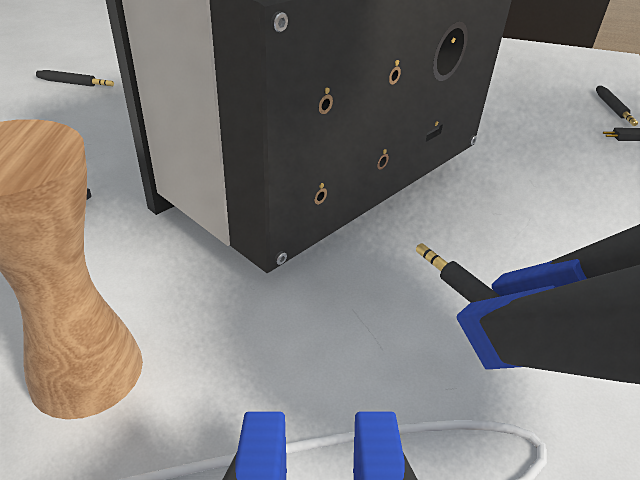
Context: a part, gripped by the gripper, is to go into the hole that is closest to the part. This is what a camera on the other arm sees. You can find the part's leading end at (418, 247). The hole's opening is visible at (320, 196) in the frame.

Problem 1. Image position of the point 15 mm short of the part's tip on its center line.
(450, 272)
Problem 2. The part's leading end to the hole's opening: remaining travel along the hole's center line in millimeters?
44.2 mm
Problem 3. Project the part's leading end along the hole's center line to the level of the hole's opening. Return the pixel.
(321, 189)
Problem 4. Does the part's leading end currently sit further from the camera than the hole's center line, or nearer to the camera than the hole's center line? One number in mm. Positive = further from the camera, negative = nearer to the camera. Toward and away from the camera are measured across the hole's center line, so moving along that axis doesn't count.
-1.9
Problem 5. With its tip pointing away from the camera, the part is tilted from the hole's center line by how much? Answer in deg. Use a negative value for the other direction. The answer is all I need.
13
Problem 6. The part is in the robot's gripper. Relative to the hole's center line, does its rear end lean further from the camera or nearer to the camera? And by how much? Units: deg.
13 degrees nearer
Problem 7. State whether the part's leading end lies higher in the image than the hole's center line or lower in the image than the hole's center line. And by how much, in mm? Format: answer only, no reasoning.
2.2 mm higher
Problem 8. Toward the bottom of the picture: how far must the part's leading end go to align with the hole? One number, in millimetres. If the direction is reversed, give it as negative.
2.2
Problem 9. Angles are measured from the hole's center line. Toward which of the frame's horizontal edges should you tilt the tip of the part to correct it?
Toward the bottom edge
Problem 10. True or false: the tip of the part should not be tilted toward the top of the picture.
True
